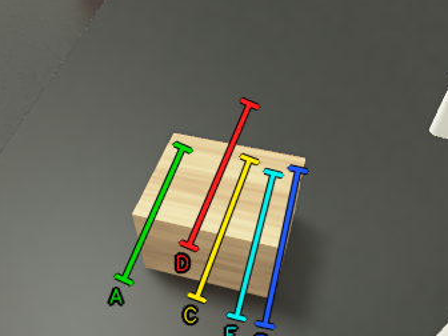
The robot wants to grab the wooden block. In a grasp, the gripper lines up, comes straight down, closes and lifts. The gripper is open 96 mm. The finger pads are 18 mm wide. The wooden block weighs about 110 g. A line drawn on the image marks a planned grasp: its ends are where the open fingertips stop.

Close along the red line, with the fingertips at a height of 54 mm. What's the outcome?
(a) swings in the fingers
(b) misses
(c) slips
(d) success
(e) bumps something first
b
